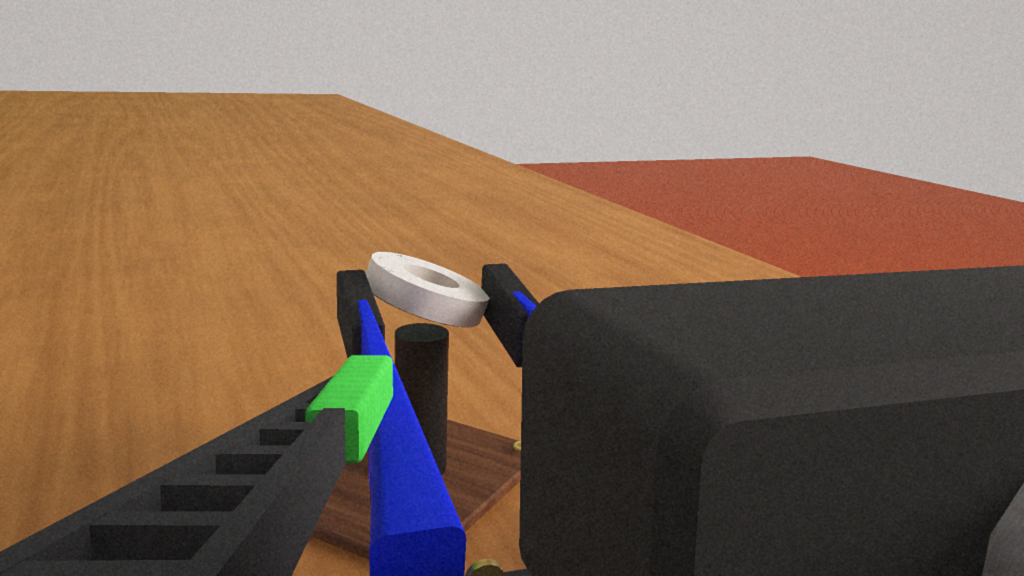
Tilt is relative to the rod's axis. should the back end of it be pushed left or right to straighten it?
left

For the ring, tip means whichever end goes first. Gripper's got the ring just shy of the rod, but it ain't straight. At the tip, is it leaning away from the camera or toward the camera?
Toward

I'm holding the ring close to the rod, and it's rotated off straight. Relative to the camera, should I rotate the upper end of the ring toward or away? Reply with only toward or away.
toward

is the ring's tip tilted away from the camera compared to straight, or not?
no
